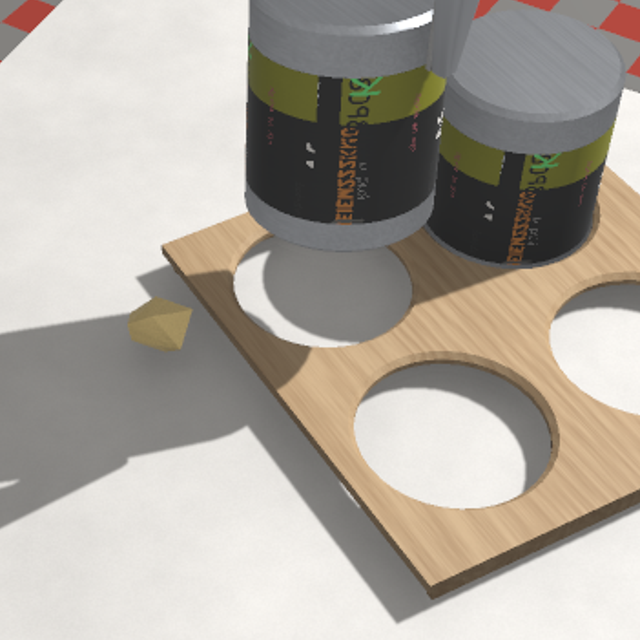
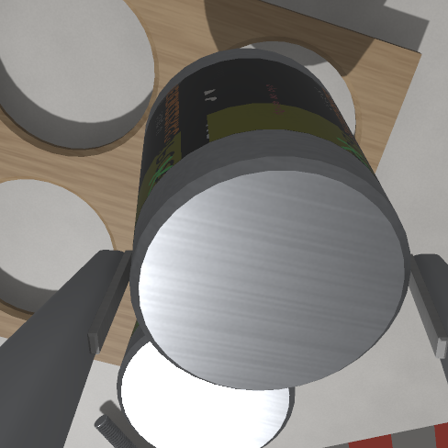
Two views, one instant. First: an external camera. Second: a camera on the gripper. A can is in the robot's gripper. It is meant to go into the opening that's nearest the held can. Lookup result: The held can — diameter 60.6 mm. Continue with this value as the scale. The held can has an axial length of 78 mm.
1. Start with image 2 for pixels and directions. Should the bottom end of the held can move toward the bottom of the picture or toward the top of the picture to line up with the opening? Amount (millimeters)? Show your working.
Leading end at (244, 146), opening at (273, 129)
Gap along the axis ≈ 45.8 mm
Pushed straight in, it lands at (248, 110)
Its miss has a component of 19.1 px toward the top of the picture
Scale that way ≈ 2.68 px/mm
Offset = 19.1 / 2.68 = 7.1 mm
Answer: 7.1 mm down
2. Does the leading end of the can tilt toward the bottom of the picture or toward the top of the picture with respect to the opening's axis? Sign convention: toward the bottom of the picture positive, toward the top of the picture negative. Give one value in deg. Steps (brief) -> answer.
Leading end at (244, 146)
50 mm back along its center line: (260, 227)
If it were straight, that would be at (236, 206)
The difference has a component of 22.2 px toward the bottom of the picture
At about 3.81 px/mm, that's 22.2 / 3.81 = 5.8 mm
Its tail end leans asin(5.8 / 50) = 7° that way, so its leading end points toward the top of the picture
Answer: -7
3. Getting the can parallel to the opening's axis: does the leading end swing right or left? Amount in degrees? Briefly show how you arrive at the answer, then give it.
Leading end at (244, 146)
50 mm back along its center line: (260, 227)
If it were straight, that would be at (236, 206)
The difference has a component of 24.1 px right
At about 4.1 px/mm, that's 24.1 / 4.1 = 5.9 mm
Its tail end leans asin(5.9 / 50) = 7° that way, so its leading end points left
Answer: 7° right
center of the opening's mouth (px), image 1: (322, 278)
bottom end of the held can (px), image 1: (337, 203)
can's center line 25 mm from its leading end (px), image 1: (342, 136)
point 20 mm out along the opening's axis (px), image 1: (326, 236)
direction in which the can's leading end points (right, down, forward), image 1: [0.06, 0.80, 0.60]
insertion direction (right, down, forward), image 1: [0.06, 0.69, 0.72]
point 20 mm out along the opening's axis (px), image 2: (273, 145)
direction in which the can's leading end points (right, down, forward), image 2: [-0.11, -0.56, 0.82]
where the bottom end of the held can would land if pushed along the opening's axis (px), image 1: (329, 301)
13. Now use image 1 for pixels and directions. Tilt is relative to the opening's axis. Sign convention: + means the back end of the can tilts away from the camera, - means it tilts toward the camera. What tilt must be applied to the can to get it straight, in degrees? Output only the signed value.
-9
